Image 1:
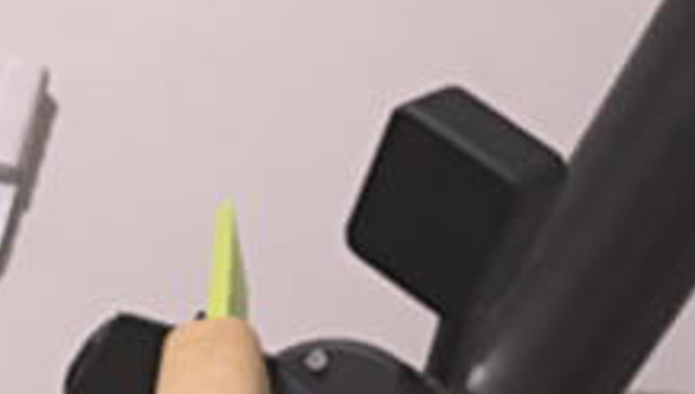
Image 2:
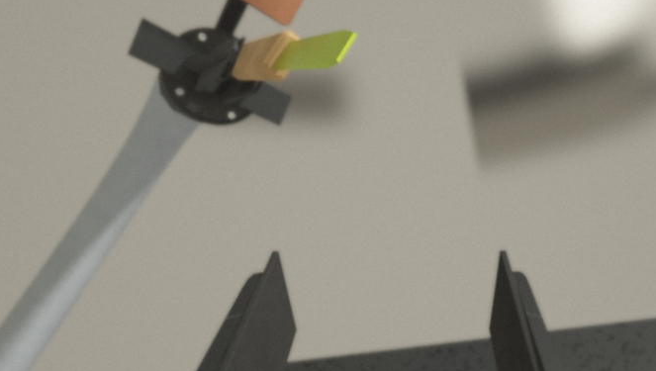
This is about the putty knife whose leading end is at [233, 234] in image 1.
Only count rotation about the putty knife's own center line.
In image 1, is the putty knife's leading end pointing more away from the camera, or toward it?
Away

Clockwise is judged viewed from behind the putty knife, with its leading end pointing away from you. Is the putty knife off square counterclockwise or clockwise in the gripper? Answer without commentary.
Counterclockwise

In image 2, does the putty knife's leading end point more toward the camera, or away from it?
Toward
